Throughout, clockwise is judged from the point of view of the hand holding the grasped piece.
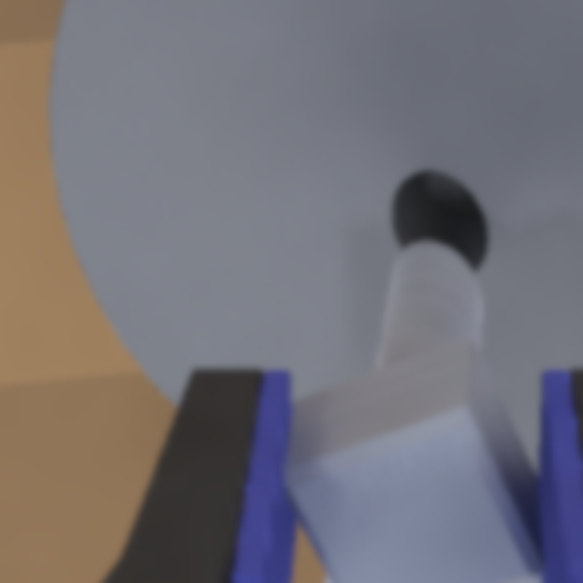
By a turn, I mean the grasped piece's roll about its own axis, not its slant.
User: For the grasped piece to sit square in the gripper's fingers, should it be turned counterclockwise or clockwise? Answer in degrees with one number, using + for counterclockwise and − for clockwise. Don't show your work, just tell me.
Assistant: -24
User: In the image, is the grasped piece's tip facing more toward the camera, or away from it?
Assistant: away
